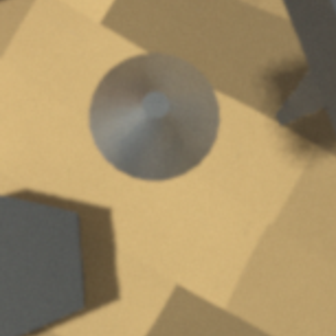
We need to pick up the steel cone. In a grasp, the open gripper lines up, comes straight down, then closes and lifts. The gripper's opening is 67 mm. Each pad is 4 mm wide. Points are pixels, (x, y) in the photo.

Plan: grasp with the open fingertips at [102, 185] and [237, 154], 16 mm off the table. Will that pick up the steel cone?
No
